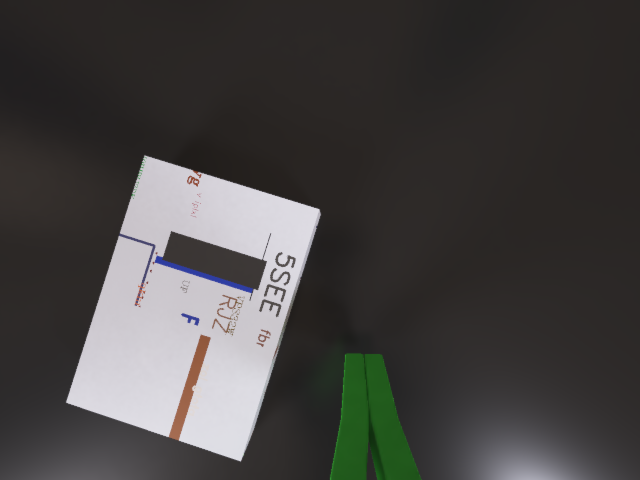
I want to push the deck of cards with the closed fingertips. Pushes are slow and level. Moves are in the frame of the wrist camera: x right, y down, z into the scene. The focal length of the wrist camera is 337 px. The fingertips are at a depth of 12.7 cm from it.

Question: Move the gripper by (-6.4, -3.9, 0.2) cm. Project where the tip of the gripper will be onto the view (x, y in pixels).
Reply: (195, 260)

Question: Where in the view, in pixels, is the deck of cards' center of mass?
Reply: (201, 302)

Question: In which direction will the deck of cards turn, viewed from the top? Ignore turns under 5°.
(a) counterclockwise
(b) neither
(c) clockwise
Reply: a

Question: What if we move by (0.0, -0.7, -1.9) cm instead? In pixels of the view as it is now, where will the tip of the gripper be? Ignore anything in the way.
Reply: (370, 363)
